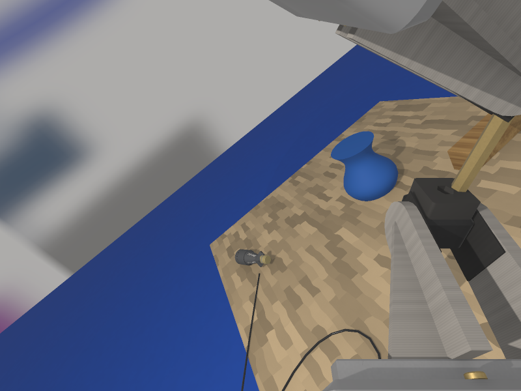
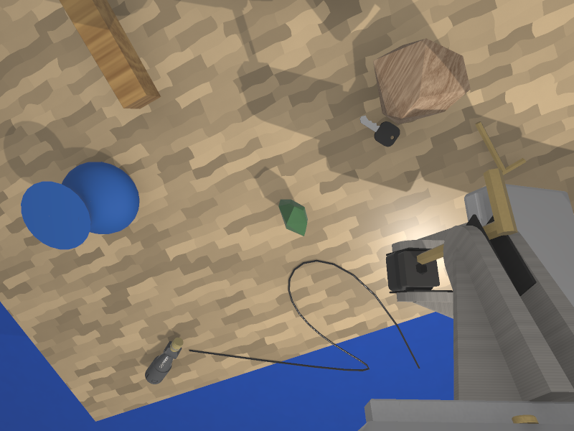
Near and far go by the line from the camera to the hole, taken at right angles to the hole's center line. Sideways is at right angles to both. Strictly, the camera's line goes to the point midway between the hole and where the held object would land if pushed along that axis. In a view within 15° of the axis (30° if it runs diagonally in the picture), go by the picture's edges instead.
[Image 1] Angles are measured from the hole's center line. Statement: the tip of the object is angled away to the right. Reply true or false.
false
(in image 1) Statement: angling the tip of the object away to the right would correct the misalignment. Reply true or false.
true
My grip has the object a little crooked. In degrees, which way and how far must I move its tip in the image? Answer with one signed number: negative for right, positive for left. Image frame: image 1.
-4°
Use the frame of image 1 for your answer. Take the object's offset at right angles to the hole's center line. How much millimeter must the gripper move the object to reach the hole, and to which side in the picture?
3.6 mm to the left
